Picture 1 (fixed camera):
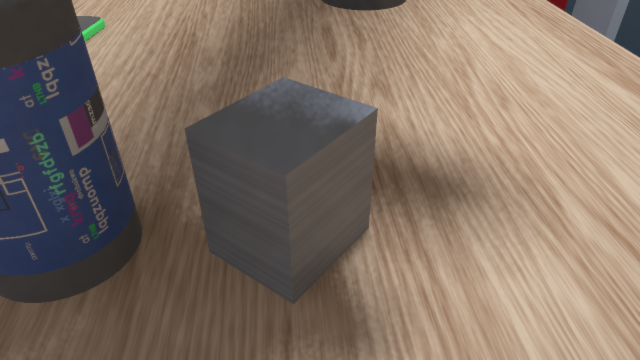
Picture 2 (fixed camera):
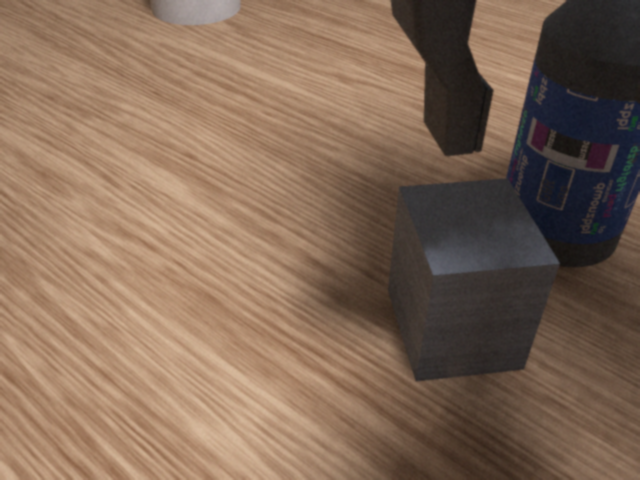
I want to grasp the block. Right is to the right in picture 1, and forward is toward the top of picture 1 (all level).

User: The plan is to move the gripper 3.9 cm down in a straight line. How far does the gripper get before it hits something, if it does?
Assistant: All the way
